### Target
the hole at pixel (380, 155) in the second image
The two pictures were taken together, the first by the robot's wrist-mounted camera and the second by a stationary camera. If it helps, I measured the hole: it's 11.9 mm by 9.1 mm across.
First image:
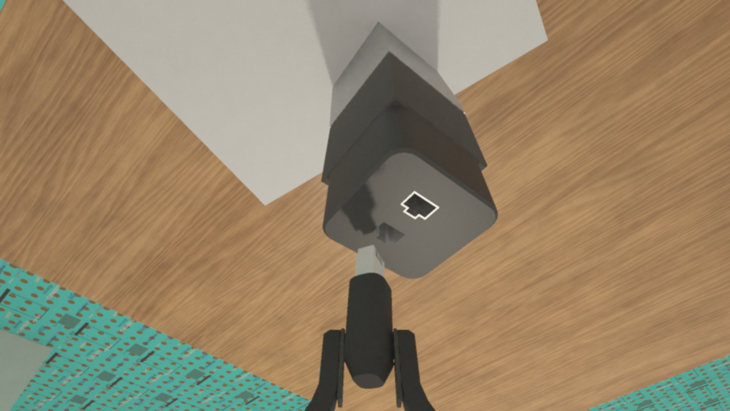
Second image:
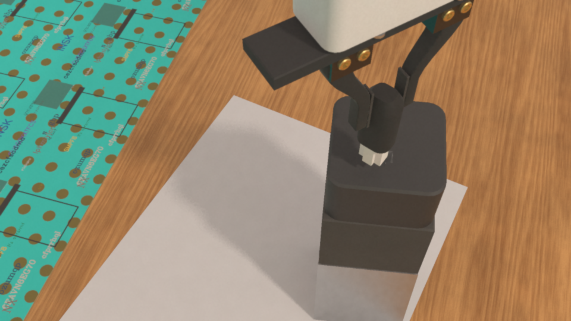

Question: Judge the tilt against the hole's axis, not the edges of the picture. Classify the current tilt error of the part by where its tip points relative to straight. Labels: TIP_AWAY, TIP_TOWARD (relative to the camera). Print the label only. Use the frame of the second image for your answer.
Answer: TIP_AWAY
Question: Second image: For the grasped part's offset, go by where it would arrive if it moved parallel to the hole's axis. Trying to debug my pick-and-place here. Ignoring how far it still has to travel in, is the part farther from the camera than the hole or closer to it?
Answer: Closer
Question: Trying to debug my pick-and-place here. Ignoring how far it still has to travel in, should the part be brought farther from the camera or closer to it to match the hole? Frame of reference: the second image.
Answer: Farther
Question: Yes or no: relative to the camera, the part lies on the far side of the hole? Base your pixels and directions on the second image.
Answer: No
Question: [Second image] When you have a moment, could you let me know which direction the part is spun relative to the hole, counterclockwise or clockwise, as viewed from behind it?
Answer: Clockwise
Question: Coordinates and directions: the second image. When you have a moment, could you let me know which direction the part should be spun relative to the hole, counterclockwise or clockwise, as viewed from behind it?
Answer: Counterclockwise
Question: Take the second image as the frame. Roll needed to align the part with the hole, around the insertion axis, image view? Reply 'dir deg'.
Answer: ccw 30.0
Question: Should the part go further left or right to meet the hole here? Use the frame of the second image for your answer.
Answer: right
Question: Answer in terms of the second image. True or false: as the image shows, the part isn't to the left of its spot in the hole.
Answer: False
